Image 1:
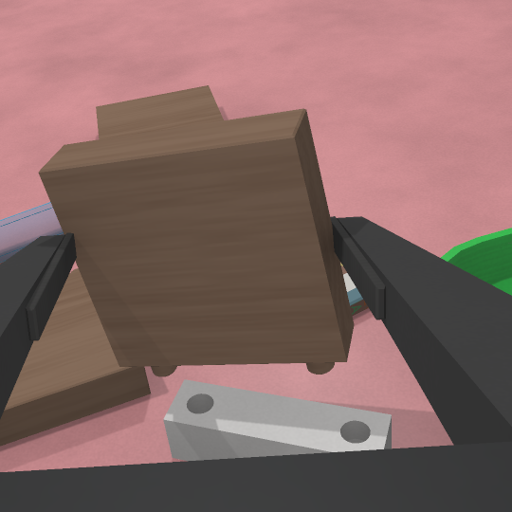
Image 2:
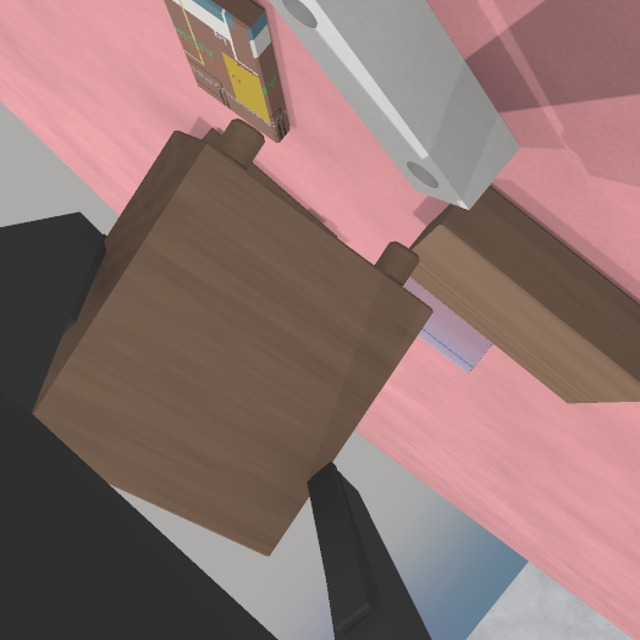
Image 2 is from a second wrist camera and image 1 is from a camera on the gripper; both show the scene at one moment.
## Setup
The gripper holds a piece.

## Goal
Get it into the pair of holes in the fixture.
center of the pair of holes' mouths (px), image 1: [274, 417]
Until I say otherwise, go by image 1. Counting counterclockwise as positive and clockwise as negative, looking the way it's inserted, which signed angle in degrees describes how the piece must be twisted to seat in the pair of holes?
-5°
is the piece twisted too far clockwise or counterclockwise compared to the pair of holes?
counterclockwise
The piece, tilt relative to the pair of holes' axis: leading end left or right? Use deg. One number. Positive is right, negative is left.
8
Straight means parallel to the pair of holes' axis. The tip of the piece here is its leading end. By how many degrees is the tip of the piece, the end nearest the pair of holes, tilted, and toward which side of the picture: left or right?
8° to the right
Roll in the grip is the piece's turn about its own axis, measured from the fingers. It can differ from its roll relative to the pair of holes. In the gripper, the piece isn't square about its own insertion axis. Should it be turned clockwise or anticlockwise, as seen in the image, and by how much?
anticlockwise, 19°
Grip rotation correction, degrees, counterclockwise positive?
+19°
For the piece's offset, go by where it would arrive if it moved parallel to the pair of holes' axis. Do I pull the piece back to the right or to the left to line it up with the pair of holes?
right
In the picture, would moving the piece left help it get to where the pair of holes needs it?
No
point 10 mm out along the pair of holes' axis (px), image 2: [324, 148]
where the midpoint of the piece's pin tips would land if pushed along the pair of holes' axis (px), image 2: [385, 128]
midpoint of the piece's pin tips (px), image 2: [333, 192]
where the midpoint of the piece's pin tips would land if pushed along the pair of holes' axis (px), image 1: [246, 410]
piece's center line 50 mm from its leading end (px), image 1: [177, 172]
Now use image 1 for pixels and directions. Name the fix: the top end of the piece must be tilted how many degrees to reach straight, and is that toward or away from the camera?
4 degrees toward the camera
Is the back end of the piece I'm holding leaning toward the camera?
No.
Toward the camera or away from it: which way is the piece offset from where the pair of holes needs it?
Away
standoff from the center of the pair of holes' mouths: 13.2 mm
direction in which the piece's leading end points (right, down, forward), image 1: [0.27, 0.84, 0.47]
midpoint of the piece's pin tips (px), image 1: [240, 368]
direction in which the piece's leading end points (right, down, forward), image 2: [0.55, -0.83, -0.07]
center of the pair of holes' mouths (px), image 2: [365, 99]
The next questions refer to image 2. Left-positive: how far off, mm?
-5.4 mm
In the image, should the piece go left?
Yes
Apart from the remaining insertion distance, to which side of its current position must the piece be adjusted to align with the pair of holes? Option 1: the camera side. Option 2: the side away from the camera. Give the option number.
1
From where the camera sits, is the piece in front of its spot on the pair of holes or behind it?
behind
